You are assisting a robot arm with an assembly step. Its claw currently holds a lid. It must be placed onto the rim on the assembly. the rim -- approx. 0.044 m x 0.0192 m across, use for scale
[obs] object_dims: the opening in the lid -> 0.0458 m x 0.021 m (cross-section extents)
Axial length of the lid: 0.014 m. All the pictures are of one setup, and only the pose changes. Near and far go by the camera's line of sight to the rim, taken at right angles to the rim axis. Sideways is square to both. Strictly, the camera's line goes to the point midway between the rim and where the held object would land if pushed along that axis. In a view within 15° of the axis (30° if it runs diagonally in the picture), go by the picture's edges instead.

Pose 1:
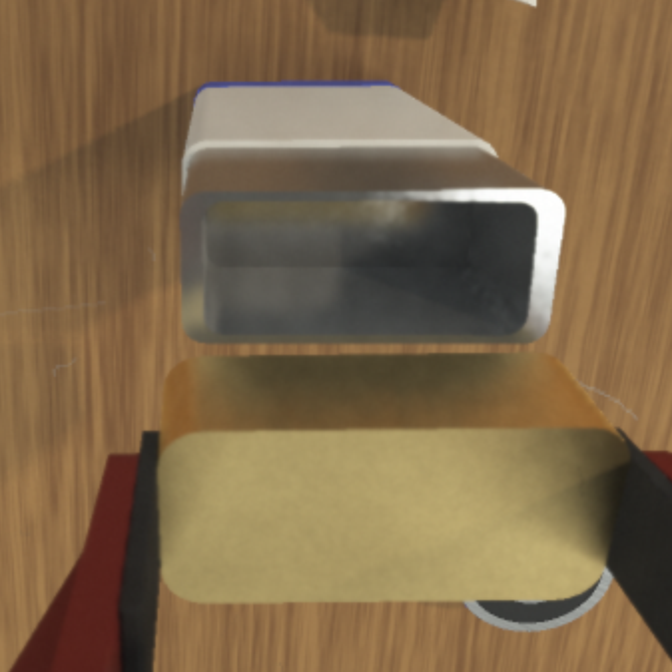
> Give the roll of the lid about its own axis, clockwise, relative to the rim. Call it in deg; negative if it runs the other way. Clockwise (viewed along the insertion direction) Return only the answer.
0
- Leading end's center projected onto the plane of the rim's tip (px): [357, 420]

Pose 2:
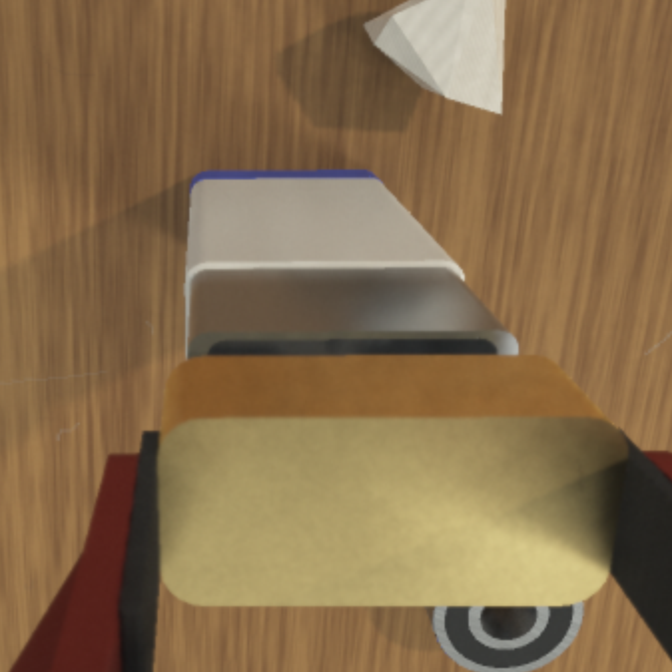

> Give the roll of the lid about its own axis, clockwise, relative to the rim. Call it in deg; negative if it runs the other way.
0
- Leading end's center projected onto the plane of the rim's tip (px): [346, 395]

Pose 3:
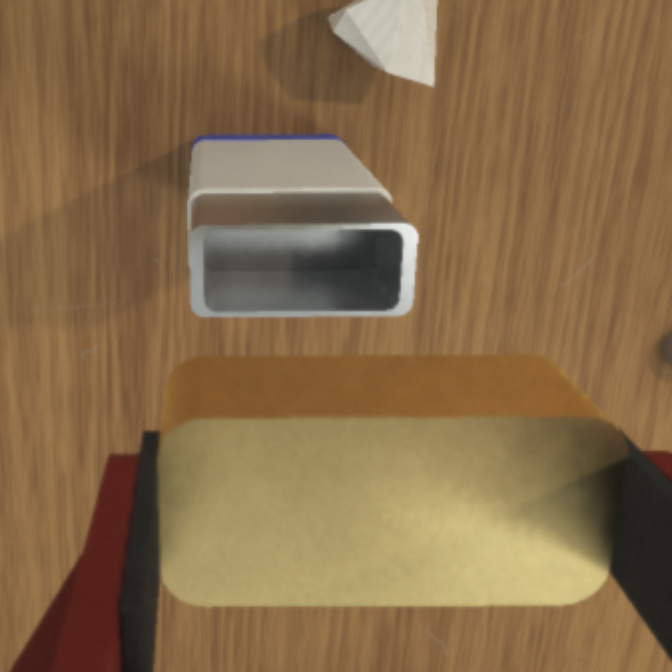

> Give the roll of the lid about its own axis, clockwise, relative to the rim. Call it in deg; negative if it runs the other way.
0
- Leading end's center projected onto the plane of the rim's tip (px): [302, 271]

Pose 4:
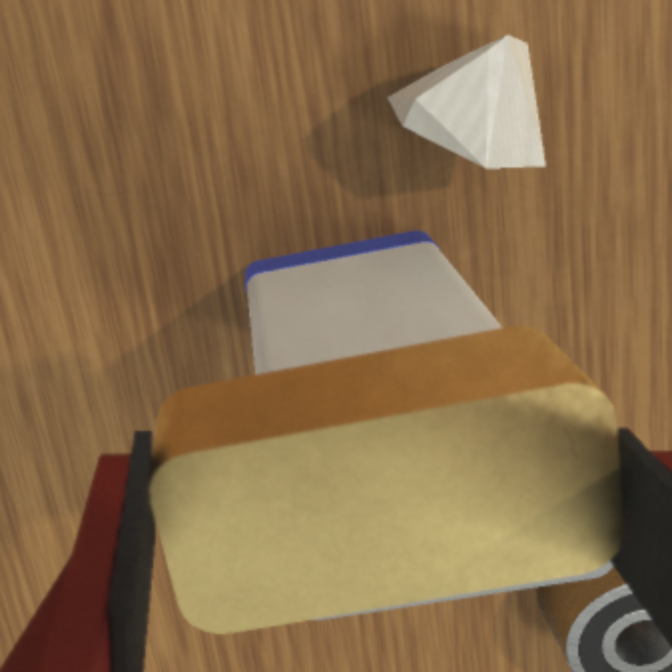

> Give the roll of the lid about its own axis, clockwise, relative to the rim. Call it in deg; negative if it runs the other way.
0
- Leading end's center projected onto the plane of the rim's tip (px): [354, 416]

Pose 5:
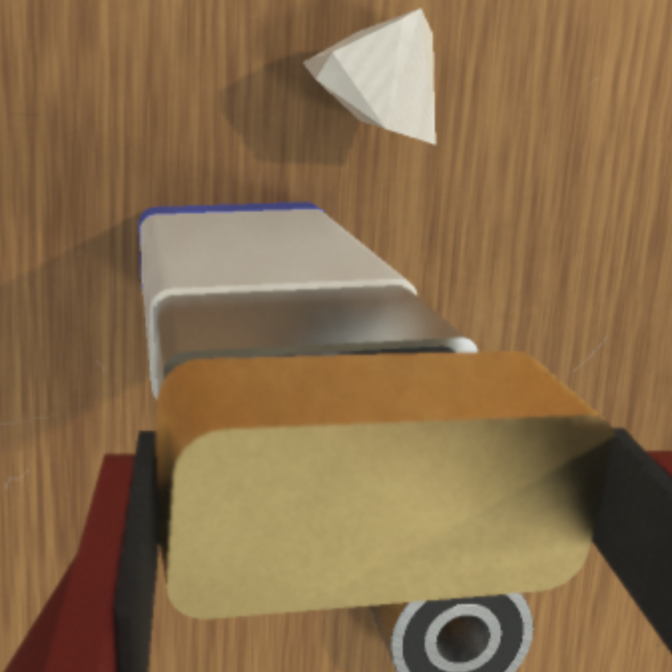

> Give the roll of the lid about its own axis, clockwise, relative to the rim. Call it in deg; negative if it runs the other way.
4
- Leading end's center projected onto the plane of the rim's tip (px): [322, 391]
